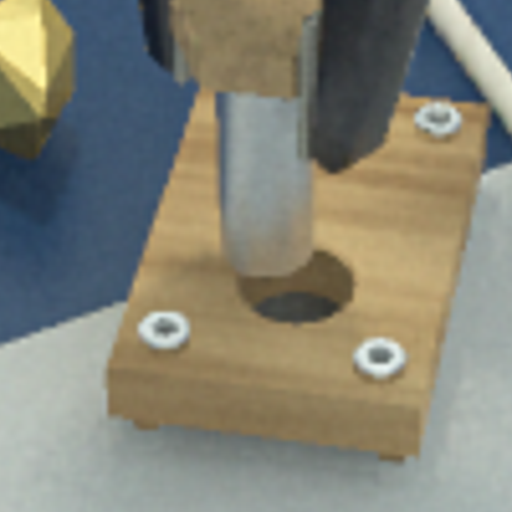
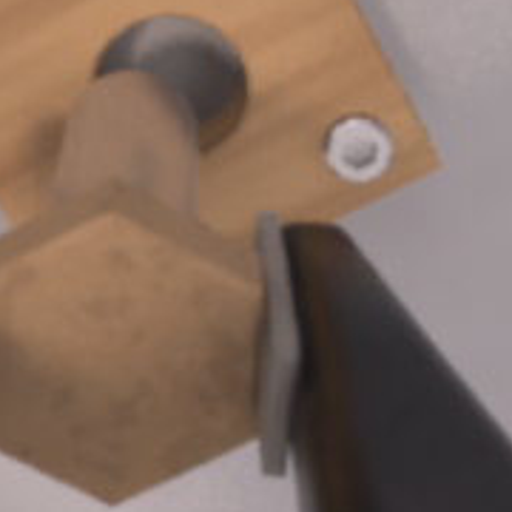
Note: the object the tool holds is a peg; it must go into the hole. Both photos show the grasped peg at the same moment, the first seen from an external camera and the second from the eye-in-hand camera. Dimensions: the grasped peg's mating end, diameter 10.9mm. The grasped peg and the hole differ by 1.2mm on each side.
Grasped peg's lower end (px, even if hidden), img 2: [132, 127]
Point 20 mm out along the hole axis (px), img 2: [168, 190]
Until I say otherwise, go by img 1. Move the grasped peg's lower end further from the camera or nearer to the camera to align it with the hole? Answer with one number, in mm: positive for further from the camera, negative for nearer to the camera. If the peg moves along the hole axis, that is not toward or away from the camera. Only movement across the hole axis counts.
-0.8
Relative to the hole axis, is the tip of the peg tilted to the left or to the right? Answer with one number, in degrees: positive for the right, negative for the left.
+1
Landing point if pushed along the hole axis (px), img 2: [134, 109]
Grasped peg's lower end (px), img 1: [267, 250]
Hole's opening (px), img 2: [170, 92]
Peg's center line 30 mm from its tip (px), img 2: [115, 319]
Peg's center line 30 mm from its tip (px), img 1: [263, 46]
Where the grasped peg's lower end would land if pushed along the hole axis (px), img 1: [267, 277]
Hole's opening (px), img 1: [297, 281]
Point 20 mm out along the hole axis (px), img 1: [298, 146]
